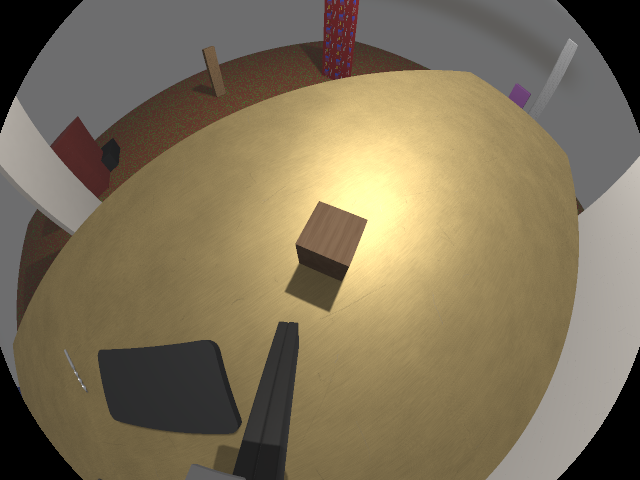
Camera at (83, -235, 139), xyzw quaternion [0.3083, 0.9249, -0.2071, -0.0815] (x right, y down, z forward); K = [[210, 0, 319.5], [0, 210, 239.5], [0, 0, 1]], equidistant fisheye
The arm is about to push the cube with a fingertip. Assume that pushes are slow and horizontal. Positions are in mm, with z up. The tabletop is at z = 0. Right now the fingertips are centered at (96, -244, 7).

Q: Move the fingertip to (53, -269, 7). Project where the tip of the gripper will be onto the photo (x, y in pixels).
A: (320, 264)

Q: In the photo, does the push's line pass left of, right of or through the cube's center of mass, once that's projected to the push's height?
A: Through it

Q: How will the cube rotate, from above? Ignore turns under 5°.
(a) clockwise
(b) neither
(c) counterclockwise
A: b

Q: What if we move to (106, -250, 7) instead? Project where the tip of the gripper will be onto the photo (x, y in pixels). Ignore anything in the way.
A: (270, 334)

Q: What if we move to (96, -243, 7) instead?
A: (290, 335)

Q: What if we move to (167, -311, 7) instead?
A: (163, 302)

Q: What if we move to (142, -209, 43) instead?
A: (247, 438)

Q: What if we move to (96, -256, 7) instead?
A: (278, 317)
